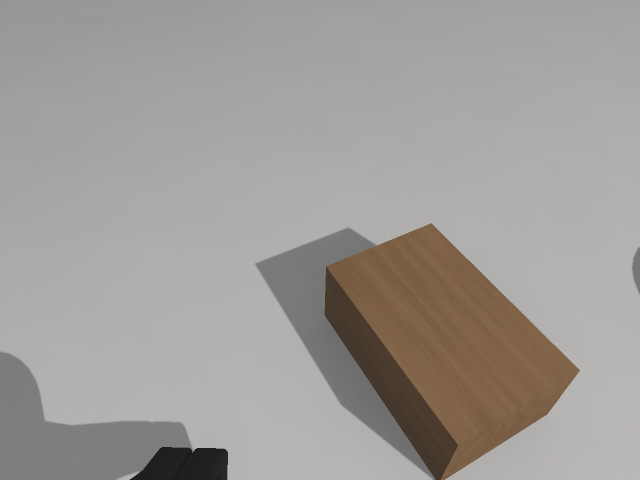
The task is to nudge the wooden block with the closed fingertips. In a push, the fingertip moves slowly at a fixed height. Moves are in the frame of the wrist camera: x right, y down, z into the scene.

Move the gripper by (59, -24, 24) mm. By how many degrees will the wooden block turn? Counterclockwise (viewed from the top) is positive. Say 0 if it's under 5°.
0
